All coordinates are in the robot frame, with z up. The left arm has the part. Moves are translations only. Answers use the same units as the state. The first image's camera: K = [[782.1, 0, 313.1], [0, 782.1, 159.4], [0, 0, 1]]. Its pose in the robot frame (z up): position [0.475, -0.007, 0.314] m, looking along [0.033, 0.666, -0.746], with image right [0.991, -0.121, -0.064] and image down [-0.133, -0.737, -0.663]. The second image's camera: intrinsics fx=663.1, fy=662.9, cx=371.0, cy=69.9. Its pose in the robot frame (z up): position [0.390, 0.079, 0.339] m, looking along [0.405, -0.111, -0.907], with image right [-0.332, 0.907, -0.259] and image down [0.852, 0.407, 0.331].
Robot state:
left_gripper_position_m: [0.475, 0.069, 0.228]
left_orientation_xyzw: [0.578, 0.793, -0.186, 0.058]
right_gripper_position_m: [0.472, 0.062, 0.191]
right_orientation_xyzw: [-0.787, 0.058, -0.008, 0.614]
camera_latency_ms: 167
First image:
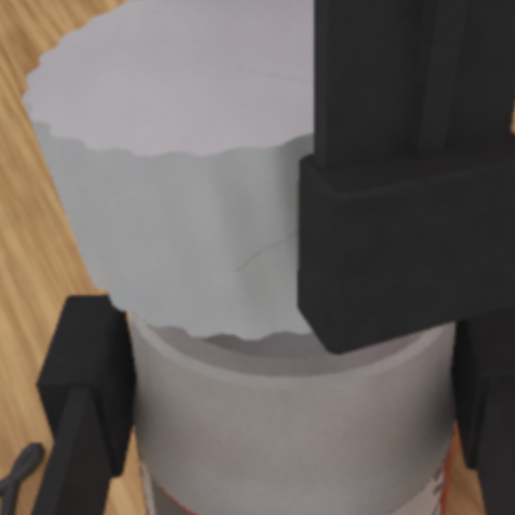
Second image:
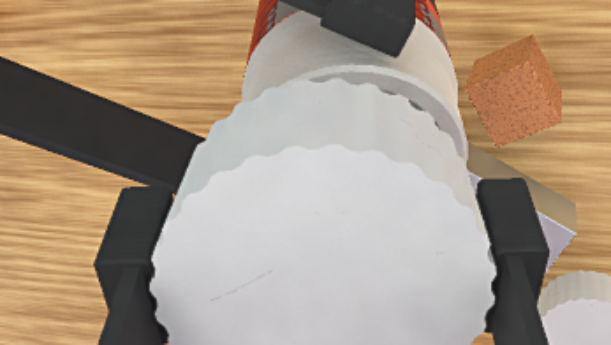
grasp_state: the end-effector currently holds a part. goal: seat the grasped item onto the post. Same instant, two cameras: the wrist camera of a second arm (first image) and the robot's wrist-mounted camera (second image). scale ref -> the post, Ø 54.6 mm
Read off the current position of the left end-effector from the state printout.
[0.475, 0.069, 0.228]
